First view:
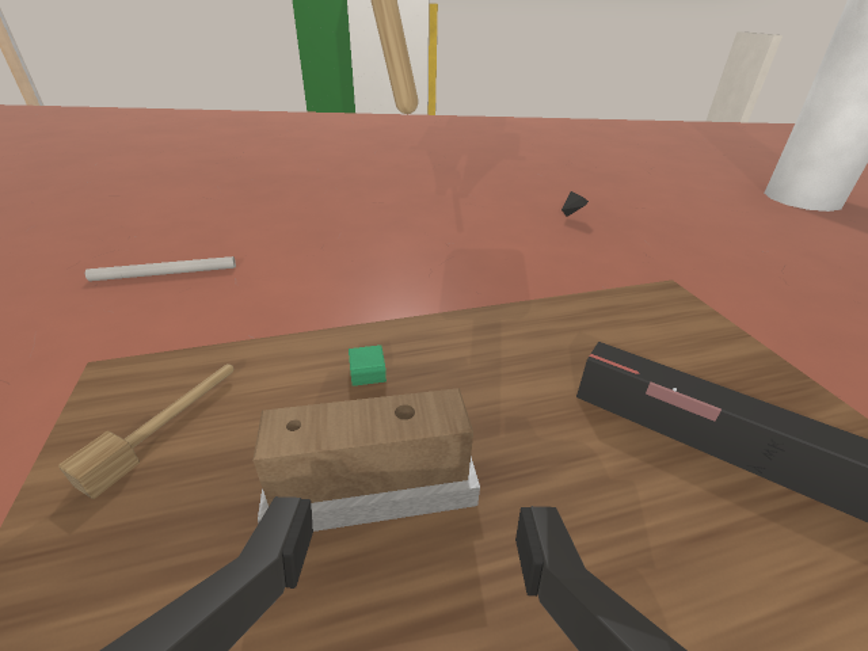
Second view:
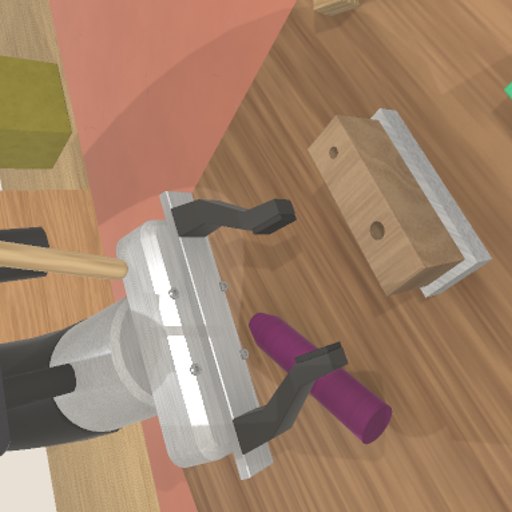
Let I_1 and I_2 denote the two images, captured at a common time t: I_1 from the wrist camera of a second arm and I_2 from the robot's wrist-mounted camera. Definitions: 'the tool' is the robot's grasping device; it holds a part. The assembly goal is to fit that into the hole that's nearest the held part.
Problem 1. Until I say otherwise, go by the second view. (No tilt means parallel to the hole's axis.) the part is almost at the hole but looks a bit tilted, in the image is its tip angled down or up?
its tip is angled down.
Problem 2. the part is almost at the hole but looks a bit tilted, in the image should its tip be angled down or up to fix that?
its tip should be angled up.
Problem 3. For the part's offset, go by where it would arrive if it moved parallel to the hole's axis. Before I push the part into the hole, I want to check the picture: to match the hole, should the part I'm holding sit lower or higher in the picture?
higher
